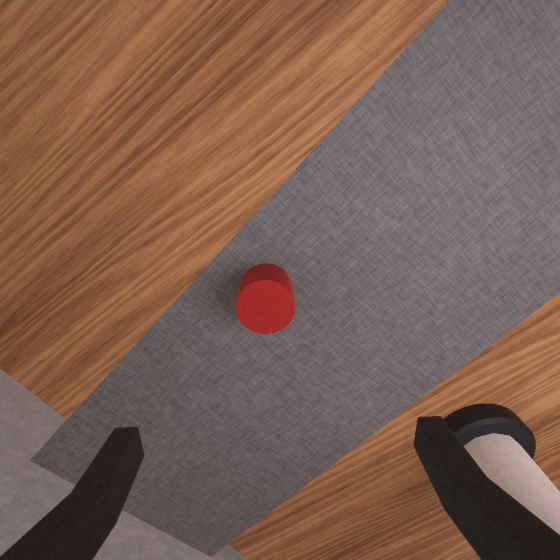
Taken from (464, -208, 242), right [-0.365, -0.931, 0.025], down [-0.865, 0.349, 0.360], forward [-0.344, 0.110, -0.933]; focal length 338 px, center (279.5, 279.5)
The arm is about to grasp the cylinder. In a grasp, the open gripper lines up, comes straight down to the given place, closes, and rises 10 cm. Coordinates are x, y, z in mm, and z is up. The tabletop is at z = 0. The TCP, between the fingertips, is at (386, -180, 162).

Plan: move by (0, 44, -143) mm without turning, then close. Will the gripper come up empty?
Yes.
